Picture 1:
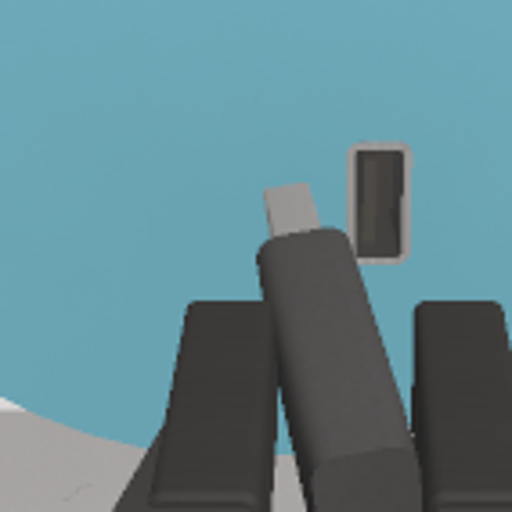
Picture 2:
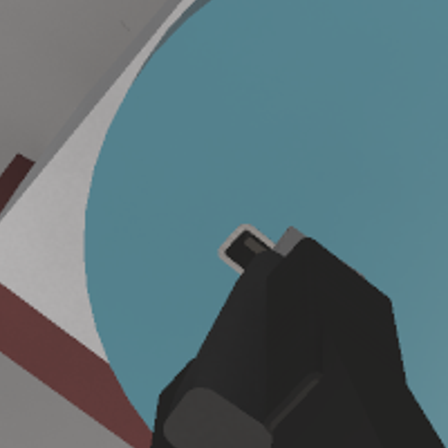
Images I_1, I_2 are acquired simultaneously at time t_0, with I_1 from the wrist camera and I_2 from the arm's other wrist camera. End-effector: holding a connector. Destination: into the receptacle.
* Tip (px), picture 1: (292, 235)
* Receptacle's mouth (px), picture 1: (378, 204)
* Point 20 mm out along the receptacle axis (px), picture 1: (393, 291)
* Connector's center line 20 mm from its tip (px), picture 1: (323, 349)
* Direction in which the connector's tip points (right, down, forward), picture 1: [-0.16, -0.51, 0.85]
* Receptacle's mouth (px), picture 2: (268, 267)
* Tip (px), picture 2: (319, 262)
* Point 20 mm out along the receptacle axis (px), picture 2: (257, 333)
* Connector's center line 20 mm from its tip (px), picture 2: (287, 334)
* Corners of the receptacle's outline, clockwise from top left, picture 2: (245, 227), (314, 282), (291, 306), (222, 252)
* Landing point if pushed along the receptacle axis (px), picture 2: (322, 229)
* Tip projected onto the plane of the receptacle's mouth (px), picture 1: (289, 190)
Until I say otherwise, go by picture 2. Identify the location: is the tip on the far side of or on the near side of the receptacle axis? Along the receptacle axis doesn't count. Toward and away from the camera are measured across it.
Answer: Near side
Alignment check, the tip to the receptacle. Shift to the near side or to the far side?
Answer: Far side
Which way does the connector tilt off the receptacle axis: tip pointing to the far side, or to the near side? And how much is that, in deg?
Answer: Near side, 2.4°
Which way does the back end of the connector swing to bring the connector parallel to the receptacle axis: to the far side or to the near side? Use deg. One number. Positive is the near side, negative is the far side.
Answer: 2.4
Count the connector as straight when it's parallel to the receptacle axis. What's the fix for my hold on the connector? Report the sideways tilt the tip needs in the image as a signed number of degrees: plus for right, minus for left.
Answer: -8.2°
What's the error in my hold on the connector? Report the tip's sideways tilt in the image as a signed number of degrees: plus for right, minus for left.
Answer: 8.2°
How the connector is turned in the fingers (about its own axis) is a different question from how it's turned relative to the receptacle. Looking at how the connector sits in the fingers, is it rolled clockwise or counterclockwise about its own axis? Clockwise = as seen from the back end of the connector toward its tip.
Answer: Counterclockwise
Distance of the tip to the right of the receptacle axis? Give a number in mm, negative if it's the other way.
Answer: 7
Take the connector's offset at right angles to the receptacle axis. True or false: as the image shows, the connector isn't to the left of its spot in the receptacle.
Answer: True
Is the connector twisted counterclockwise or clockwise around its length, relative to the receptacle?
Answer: Counterclockwise
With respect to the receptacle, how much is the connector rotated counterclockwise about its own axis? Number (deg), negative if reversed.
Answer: 6.9
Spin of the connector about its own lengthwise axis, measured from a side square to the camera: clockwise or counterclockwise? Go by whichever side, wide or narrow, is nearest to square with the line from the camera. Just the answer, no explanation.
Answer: Clockwise
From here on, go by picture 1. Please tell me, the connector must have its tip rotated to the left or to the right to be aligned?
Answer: To the right.
